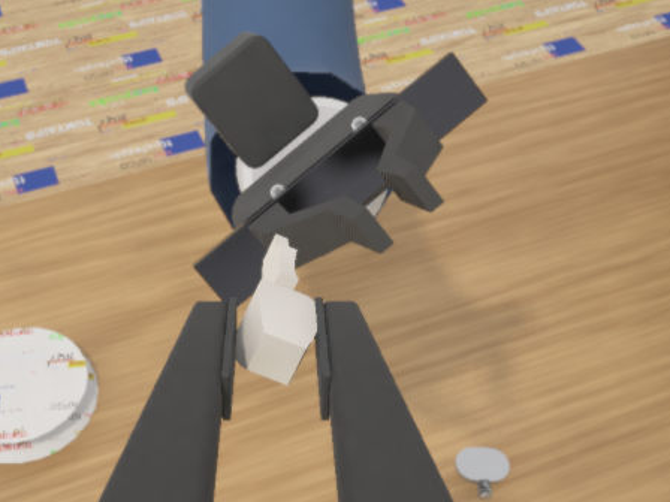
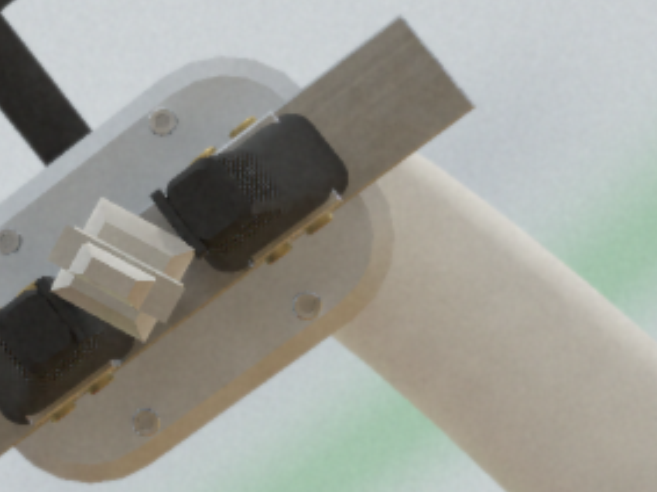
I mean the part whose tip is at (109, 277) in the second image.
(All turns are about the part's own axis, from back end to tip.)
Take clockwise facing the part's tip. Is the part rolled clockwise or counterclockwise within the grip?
counterclockwise
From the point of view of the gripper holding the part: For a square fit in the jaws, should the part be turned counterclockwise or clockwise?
counterclockwise
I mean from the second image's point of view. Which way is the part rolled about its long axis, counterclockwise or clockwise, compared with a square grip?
counterclockwise
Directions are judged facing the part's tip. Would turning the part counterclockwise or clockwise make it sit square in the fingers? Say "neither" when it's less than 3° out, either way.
clockwise
